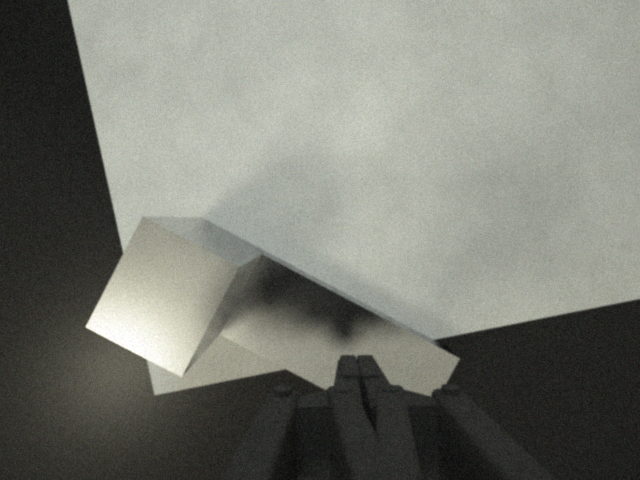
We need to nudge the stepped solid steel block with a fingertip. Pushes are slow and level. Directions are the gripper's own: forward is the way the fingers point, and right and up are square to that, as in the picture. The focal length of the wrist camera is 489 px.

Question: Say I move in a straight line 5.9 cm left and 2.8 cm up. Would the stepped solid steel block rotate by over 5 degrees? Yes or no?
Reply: No

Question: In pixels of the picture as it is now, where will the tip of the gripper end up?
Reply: [172, 301]

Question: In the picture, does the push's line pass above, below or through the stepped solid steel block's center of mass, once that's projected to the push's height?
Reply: Through it
